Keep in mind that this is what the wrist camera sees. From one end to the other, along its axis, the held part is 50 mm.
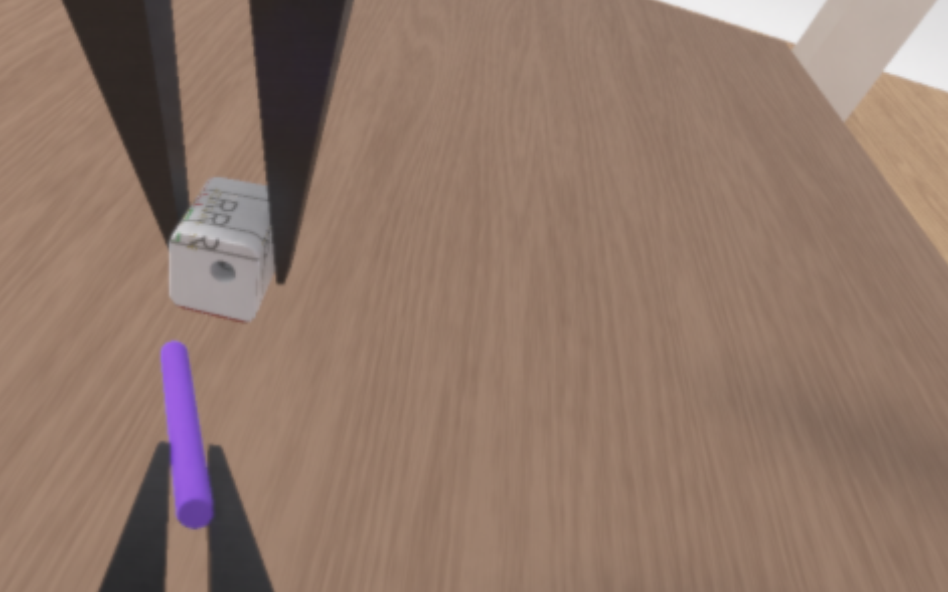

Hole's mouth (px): (222, 271)
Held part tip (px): (174, 353)
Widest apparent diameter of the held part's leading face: 27 px
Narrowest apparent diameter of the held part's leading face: 25 px
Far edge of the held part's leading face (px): (169, 364)
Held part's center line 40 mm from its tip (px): (189, 474)
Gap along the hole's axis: 29.2 mm
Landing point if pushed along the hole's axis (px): (217, 270)
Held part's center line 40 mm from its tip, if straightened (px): (92, 511)
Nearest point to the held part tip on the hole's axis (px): (180, 355)

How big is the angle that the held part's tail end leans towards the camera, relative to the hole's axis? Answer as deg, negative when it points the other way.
+22

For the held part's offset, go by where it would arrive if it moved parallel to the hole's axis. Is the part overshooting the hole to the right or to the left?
left

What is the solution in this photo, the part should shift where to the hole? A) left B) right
B

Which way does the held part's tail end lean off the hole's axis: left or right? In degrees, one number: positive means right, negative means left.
+15
